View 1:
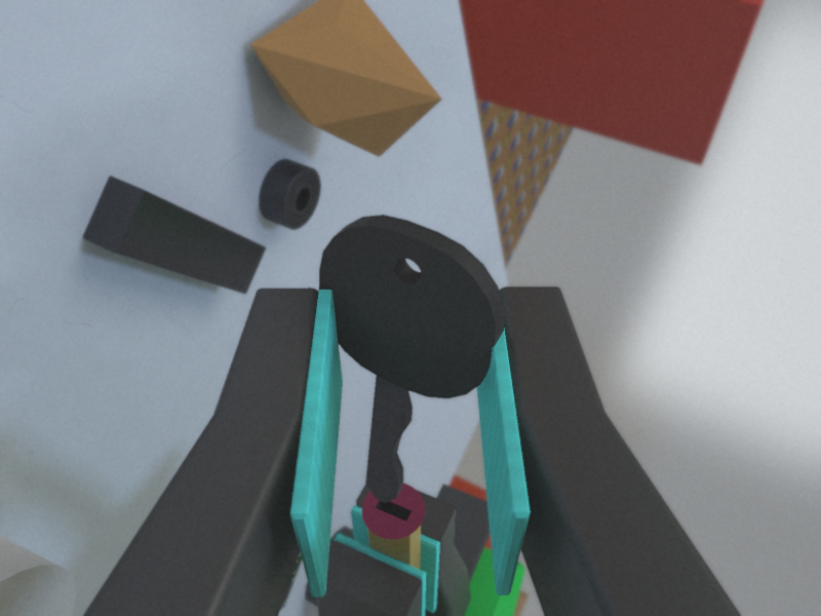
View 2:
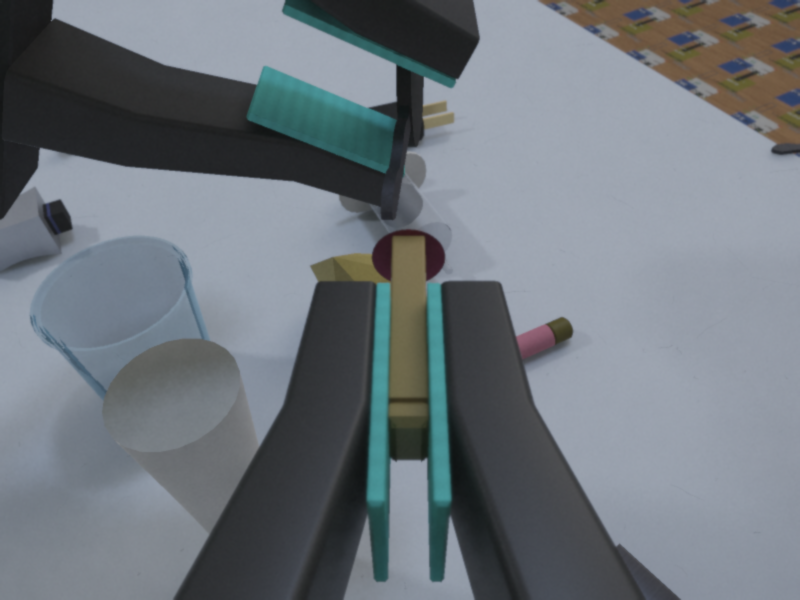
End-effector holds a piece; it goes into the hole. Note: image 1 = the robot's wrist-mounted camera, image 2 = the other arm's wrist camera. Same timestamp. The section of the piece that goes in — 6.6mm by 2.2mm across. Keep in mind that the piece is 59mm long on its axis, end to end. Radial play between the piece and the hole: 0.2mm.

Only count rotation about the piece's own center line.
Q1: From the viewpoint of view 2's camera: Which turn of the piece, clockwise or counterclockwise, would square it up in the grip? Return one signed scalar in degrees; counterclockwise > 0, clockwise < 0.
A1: -28

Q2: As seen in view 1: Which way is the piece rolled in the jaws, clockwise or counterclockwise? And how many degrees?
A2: 28 degrees clockwise

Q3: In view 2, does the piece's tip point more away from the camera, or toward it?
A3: toward
